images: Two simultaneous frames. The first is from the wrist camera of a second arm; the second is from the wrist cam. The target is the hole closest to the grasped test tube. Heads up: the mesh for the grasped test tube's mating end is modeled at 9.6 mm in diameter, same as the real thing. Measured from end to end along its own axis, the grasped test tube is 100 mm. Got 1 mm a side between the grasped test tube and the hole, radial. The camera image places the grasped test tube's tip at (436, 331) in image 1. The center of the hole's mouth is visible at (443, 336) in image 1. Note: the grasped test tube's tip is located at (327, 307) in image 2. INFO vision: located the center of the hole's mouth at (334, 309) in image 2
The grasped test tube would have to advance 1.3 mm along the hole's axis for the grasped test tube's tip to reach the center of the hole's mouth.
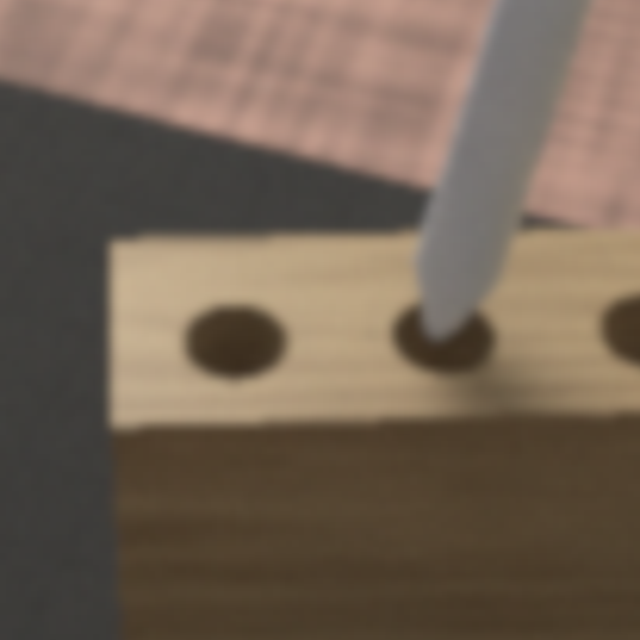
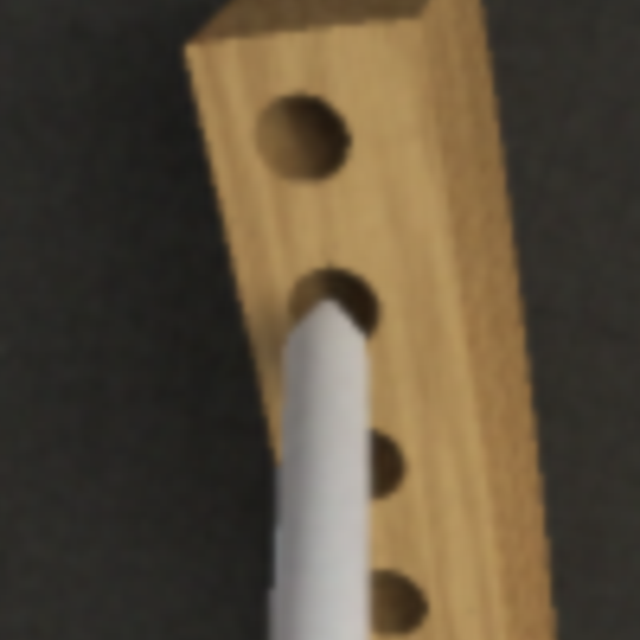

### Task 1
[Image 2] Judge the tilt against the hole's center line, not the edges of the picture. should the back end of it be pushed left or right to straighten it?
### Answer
left
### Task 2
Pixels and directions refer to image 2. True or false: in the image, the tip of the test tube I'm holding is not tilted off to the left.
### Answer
False
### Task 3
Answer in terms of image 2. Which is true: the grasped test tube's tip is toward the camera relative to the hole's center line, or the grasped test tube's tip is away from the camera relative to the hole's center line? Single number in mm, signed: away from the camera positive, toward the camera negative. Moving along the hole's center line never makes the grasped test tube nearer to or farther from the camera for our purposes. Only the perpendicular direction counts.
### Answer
-1
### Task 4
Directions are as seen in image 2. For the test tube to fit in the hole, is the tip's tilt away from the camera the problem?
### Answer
No
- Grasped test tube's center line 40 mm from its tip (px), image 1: (535, 26)
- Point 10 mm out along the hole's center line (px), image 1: (448, 271)
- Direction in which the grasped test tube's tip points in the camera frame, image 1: [-0.22, 0.83, 0.52]
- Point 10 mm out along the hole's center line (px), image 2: (319, 343)
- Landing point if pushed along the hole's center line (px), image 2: (329, 302)
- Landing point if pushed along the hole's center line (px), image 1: (436, 339)
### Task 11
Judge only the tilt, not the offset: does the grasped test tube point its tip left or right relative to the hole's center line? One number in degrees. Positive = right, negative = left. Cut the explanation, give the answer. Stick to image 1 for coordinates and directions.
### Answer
-11.1
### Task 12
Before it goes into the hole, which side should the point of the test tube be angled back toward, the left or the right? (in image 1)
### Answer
It should be angled back toward the right.
